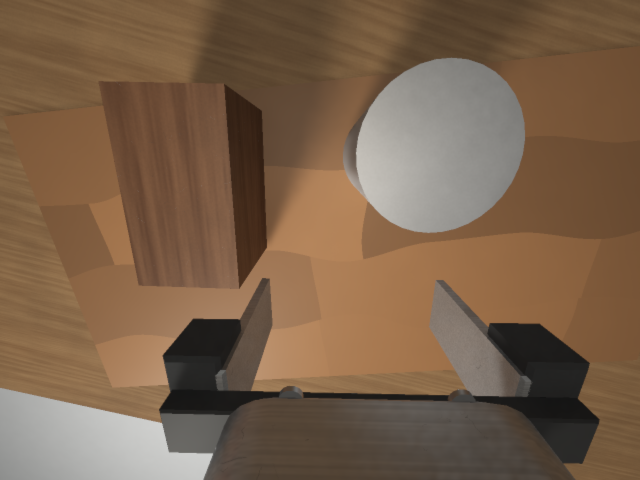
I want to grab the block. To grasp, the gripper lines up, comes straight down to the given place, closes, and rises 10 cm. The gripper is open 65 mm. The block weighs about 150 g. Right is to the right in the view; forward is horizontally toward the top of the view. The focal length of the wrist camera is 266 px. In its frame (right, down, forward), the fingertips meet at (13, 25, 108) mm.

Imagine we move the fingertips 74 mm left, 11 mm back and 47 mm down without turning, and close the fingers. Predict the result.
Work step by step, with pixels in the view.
Open fingertips: (165, 274) and (273, 276)
Their height above the table: 29 mm
Way in: clear.
The fingers overlap it by 31 mm from their tips.
Width at the pads: 47 mm
Once gripped, the pads press on it head-on.
Weight: about 150 g
Center of mass: (207, 188), 43 mm horizontally from the middle of where it's gripped
The pads can hold that.
Answer: It's held firmly, and lifts cleanly.

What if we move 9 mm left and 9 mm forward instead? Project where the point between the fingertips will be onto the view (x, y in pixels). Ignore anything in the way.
(330, 280)
